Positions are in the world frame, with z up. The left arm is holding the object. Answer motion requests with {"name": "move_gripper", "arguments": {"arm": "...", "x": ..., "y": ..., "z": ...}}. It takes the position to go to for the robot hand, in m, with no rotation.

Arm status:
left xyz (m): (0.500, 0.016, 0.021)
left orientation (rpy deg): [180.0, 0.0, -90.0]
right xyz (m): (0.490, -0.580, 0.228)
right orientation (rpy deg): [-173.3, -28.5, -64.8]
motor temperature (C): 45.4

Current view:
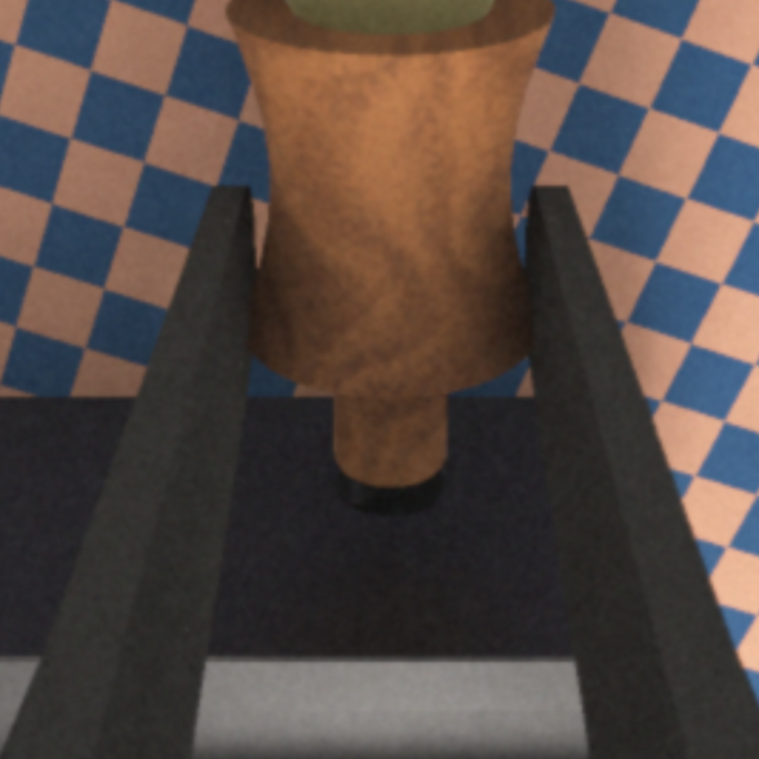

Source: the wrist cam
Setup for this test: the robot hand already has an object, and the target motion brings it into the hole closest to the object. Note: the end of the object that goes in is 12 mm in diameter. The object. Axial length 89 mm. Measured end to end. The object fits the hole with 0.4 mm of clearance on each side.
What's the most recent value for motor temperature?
45.4 C
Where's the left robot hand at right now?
(0.500, 0.016, 0.021)
